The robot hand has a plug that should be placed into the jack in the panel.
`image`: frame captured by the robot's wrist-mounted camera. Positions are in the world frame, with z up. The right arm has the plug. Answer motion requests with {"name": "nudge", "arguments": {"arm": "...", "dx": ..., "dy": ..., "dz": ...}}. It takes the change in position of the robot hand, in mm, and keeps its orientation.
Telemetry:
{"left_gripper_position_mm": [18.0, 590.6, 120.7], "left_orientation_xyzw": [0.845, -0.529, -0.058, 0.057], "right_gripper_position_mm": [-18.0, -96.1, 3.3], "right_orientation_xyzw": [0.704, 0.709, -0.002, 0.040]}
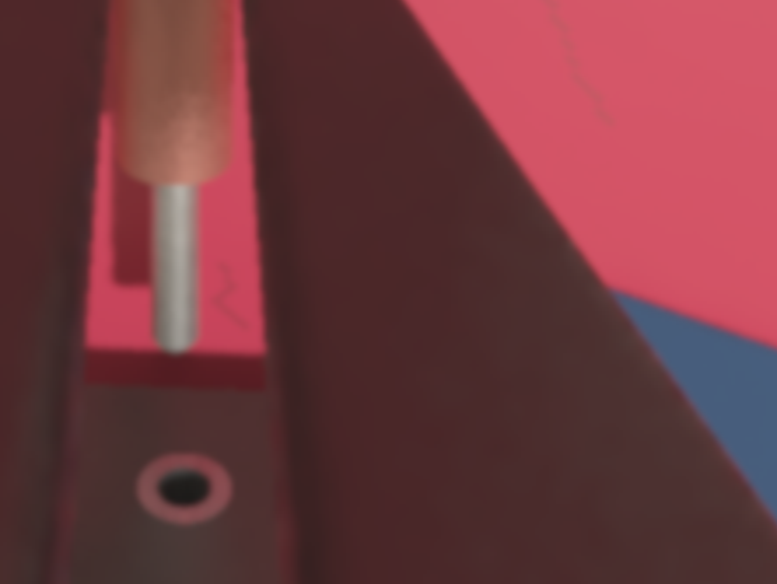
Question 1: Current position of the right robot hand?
[-18.0, -96.1, 3.3]
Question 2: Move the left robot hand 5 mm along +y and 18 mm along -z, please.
{"name": "nudge", "arguments": {"arm": "left", "dx": 0.0, "dy": 5.0, "dz": -18.0}}
